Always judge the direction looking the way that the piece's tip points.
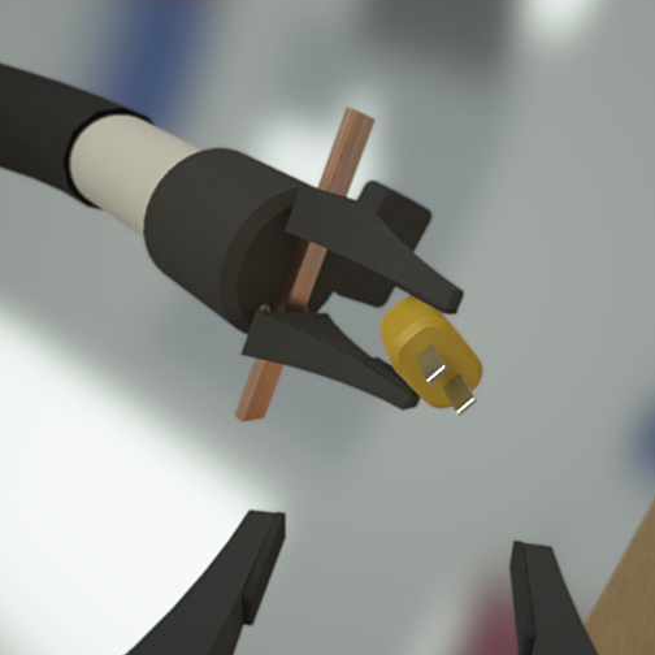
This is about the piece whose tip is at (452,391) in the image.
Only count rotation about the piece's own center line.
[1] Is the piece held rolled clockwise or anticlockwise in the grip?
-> anticlockwise
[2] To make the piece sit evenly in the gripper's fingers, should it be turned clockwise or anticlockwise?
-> clockwise
